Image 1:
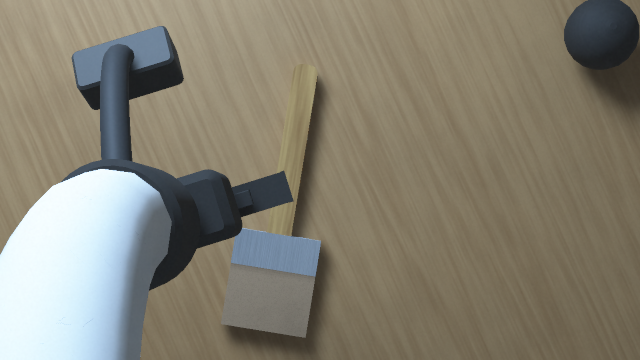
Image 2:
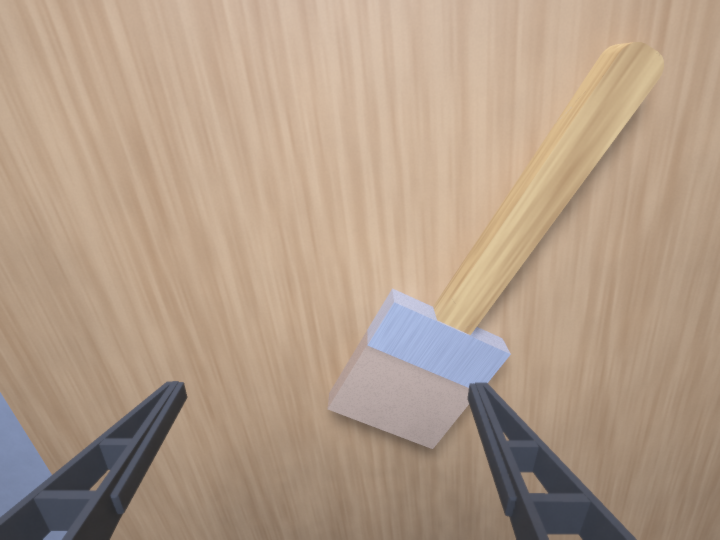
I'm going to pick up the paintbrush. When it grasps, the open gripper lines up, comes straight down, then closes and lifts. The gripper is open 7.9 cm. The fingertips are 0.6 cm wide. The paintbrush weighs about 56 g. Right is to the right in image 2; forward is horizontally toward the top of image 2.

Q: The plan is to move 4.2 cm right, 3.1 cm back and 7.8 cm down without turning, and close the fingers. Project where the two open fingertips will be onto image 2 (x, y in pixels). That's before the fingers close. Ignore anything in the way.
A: [346, 329] and [510, 329]

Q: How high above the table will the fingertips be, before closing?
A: 0.4 cm

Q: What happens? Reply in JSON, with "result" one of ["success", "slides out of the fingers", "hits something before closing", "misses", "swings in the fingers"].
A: {"result": "success"}

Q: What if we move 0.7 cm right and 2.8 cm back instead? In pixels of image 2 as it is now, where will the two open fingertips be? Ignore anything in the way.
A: [224, 459] and [479, 460]

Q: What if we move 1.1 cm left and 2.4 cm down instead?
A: [182, 340] and [419, 340]

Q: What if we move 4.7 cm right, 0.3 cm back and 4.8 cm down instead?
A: [355, 311] and [558, 311]

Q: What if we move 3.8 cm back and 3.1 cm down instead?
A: [234, 410] and [438, 411]
